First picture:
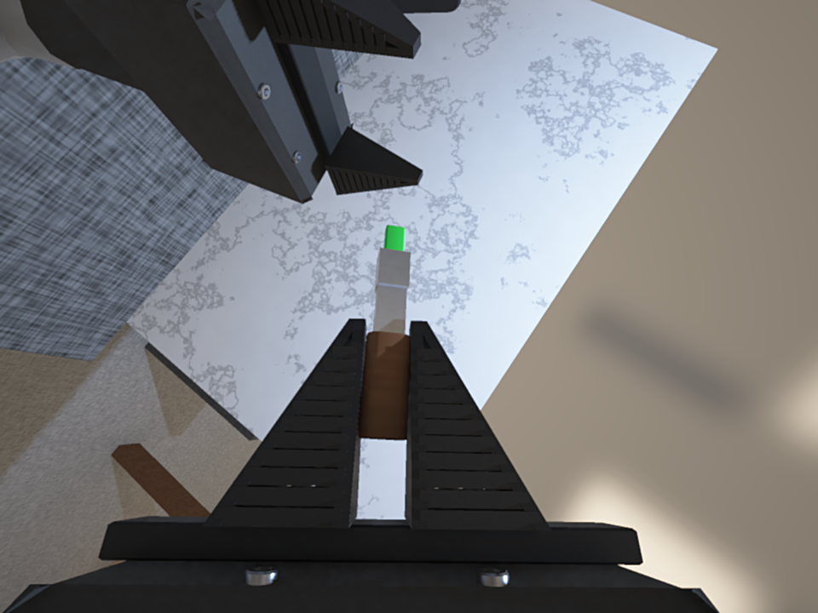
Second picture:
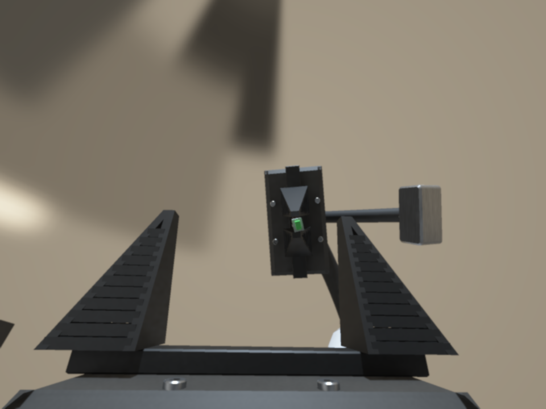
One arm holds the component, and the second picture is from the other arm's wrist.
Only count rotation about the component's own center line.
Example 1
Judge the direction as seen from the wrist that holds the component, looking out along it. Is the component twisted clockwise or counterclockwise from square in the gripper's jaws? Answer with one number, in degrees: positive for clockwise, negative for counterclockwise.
9.1

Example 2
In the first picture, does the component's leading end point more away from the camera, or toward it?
away
